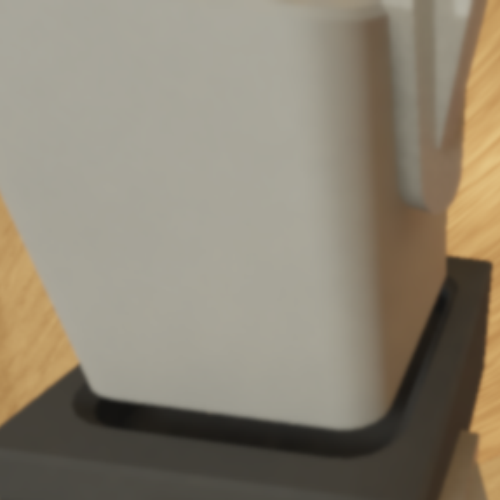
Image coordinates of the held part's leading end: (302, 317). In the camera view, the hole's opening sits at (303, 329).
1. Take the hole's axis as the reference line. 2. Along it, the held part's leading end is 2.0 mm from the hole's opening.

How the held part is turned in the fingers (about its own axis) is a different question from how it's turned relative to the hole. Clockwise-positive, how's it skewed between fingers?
-22°
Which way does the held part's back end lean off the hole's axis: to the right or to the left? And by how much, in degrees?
0°
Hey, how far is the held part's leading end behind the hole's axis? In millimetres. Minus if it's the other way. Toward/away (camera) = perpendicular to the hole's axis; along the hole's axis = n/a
0.4
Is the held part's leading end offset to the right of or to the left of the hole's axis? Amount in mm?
right, 0.2 mm
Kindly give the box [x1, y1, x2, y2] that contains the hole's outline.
[65, 249, 454, 455]
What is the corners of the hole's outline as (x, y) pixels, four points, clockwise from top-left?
(65, 412), (253, 249), (454, 276), (382, 455)
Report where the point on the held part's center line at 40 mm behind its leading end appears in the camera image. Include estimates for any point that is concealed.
(259, 42)
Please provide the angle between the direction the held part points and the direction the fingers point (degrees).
2°
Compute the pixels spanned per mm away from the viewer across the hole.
2.8
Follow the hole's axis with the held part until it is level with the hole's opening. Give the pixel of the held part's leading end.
(304, 328)
